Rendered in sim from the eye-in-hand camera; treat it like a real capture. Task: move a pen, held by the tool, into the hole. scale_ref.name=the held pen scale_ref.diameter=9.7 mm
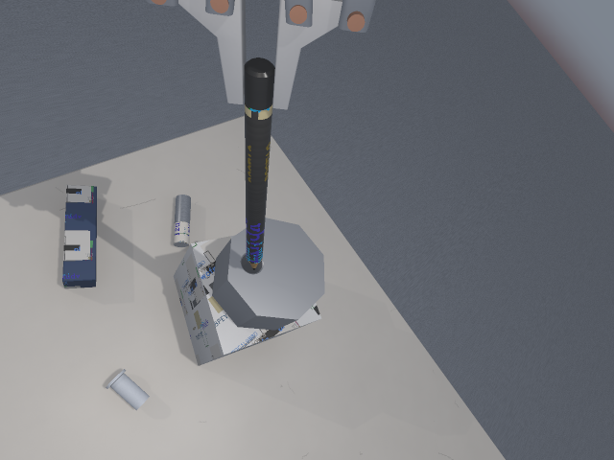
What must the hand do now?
Tilt the pen's rear end 19 degrees to the right and 7 degrees toward the bottom of the picture, pivoting on its leading end. Move the pen 6.8 mm toward the top of the picture. Then slide it straight in.
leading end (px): (254, 269)
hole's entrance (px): (252, 262)
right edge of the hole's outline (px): (262, 264)
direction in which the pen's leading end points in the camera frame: [-0.13, 0.53, 0.84]
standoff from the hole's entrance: 6.2 mm
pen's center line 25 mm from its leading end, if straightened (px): (268, 256)
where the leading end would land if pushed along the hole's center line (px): (250, 272)
